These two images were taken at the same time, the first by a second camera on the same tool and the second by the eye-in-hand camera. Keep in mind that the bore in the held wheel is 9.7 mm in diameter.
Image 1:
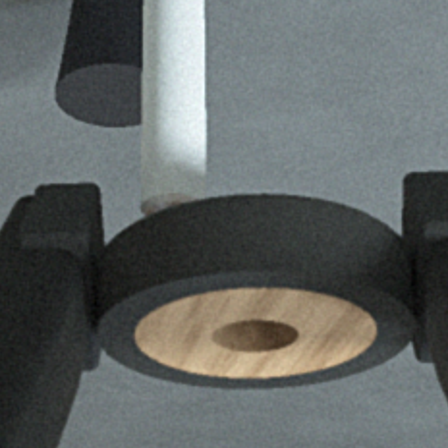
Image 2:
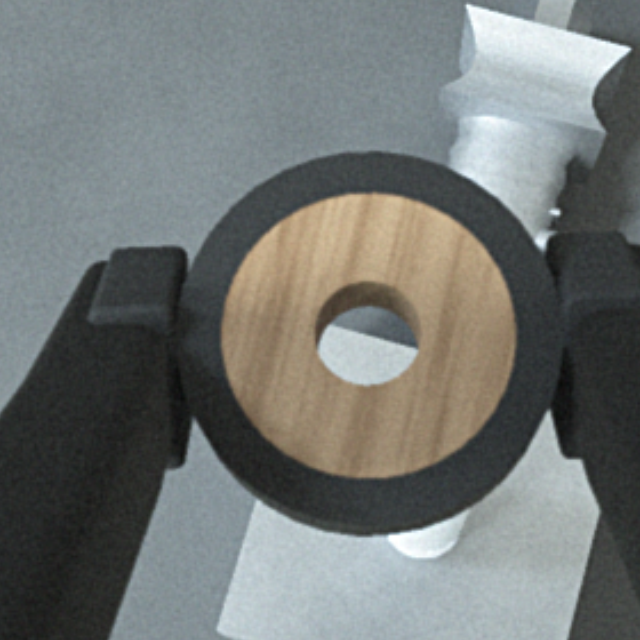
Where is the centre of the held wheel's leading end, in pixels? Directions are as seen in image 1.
[252, 262]

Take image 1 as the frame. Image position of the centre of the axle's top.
[173, 214]

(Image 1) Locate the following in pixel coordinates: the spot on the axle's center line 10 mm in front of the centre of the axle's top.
[173, 293]

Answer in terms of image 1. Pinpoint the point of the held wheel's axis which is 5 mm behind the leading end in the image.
[254, 302]

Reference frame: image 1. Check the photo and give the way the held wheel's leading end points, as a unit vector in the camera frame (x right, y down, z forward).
[0.00, -0.90, 0.44]

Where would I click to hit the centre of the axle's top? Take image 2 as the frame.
[459, 366]

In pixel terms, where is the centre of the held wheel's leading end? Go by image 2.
[368, 355]

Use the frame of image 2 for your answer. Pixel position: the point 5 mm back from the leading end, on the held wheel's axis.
[367, 342]

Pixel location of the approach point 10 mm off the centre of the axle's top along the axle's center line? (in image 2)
[465, 343]

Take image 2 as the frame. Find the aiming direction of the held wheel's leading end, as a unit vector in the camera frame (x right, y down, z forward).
[0.07, 0.26, 0.96]

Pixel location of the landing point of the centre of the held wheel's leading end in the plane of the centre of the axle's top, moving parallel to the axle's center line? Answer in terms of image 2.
[368, 369]

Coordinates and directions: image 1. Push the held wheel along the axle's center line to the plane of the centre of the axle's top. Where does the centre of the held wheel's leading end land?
[251, 211]

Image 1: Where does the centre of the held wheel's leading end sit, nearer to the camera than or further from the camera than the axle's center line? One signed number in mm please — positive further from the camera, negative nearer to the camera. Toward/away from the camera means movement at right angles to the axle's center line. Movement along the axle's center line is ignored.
0

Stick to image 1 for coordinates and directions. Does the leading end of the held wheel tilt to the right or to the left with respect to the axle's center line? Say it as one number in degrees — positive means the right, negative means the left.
0
